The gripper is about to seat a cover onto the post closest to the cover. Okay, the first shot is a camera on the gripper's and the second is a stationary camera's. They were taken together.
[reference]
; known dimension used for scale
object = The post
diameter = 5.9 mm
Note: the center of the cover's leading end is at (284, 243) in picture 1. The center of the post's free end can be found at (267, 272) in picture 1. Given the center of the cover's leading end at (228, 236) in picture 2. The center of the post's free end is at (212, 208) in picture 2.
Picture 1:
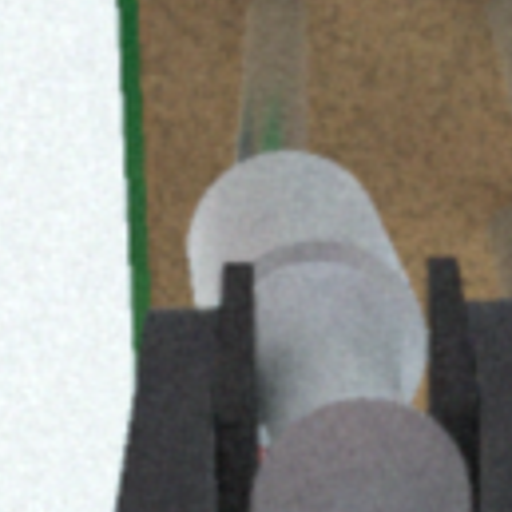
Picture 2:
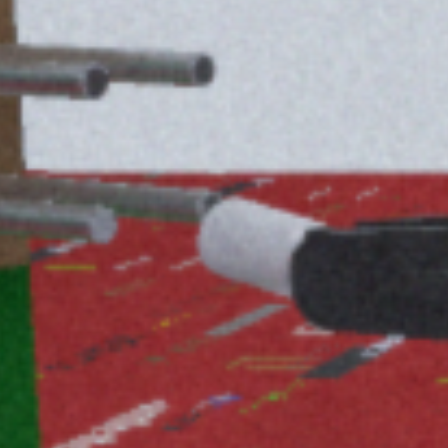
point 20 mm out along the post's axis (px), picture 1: (262, 402)
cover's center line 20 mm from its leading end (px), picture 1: (311, 333)
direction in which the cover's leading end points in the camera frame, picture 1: [-0.12, -0.13, 0.98]
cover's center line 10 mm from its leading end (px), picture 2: (267, 248)
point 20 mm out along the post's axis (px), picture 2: (298, 215)
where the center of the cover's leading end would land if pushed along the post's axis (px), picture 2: (207, 234)
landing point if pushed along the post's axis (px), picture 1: (285, 215)
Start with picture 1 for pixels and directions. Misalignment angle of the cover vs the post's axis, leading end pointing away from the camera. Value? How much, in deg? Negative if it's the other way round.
8
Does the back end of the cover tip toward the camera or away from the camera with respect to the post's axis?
toward
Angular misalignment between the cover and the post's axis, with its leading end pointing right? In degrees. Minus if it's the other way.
-5
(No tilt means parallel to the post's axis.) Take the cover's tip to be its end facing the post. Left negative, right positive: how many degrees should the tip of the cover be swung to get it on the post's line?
5°
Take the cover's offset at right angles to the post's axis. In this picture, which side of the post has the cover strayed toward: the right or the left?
It has strayed toward the right.
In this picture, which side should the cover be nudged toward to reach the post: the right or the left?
It should be nudged toward the left.
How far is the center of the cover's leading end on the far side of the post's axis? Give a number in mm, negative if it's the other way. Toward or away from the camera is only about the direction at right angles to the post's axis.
-4
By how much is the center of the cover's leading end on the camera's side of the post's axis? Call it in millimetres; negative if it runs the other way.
4
